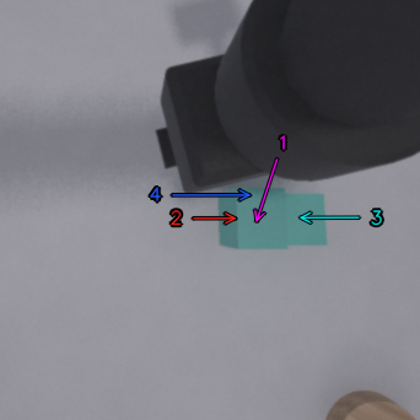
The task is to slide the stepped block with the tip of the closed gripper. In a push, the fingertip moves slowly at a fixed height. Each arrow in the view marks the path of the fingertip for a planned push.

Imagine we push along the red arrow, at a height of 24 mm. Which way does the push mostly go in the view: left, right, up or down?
right

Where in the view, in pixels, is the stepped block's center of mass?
(259, 219)

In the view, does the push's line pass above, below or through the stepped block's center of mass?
Through it

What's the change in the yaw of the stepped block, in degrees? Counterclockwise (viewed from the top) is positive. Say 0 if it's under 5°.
0
